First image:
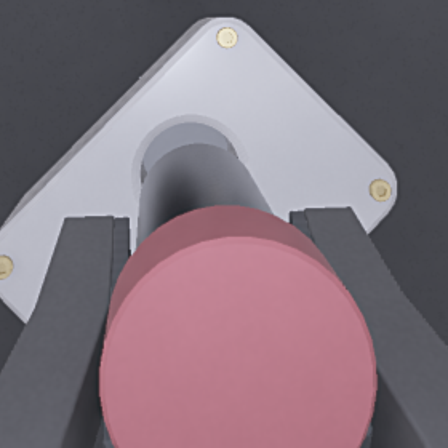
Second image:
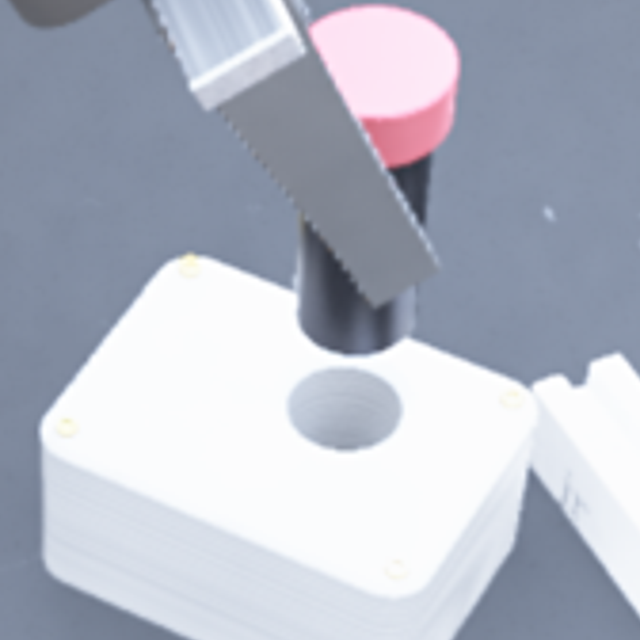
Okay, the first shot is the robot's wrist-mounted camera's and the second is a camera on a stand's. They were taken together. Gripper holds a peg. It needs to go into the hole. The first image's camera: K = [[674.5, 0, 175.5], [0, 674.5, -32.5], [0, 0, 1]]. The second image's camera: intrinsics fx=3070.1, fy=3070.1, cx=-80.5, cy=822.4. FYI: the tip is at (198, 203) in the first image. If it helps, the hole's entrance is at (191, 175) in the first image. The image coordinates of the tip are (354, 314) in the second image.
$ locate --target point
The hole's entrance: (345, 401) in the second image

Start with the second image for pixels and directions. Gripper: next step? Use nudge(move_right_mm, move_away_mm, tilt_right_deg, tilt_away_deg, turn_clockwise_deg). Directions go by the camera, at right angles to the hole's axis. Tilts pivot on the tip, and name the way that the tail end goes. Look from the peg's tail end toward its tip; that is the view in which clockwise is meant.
nudge(-0.1, 0.0, 1, 0, 0)
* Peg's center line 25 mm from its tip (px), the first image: (209, 252)
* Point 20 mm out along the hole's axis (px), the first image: (197, 199)
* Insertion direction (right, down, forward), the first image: [-0.04, 0.08, 1.00]
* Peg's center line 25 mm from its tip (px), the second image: (362, 214)
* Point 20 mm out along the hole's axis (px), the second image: (352, 327)
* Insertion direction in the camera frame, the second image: [0.04, 0.57, 0.82]
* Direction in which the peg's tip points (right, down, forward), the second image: [0.06, 0.57, 0.82]
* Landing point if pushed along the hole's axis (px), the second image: (345, 401)
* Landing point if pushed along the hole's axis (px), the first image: (191, 175)
